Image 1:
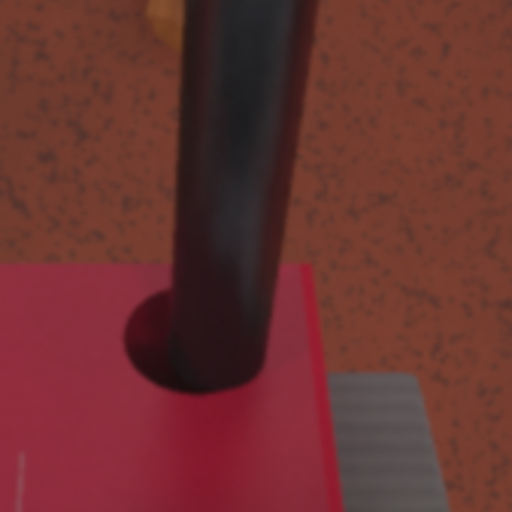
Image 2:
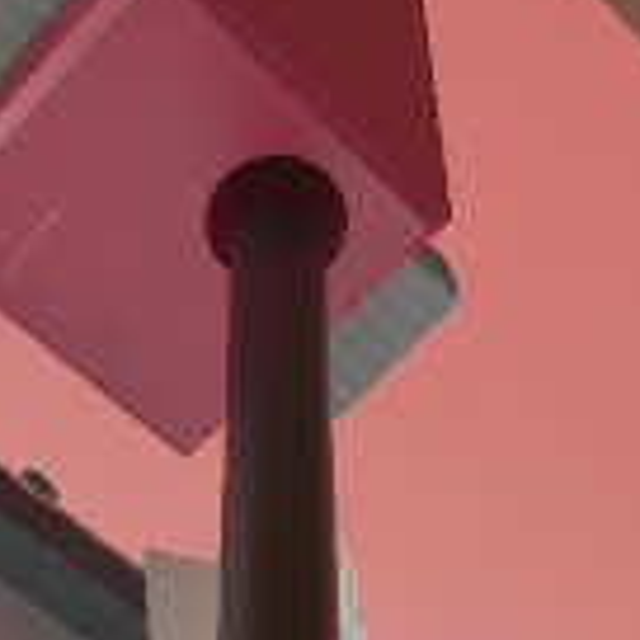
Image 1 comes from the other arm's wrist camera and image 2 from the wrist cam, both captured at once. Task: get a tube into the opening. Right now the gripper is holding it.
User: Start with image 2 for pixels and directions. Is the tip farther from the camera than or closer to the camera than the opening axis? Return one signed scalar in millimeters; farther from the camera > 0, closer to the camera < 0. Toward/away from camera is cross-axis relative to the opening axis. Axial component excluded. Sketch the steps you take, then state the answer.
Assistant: Image 2: tip at x=278, y=251, opening at x=276, y=223
Image 1: tip at x=217, y=352, opening at x=194, y=338
Let g be the gap along the axis, d the offset away from image 2's camera, and s the offset to the right in image 2
s ≈ 0.1 mm
In image 2 it looks 2.1 mm out along the axis: 0.47 g + 0.88 d = 2.1
In image 1 it looks -1.0 mm out along the axis: 0.65 g - 0.49 d + 0.58 s = -1.0
Solving: g = 0.1 mm, d = 2.3 mm
Answer: 2.3
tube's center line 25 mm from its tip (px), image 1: x=241, y=101
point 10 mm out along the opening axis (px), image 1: x=200, y=251
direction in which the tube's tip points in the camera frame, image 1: [0.00, 0.59, 0.81]
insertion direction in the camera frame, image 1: [0.00, 0.59, 0.81]
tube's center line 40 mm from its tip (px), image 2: x=278, y=554
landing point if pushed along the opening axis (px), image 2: x=277, y=250
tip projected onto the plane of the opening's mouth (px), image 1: x=216, y=353
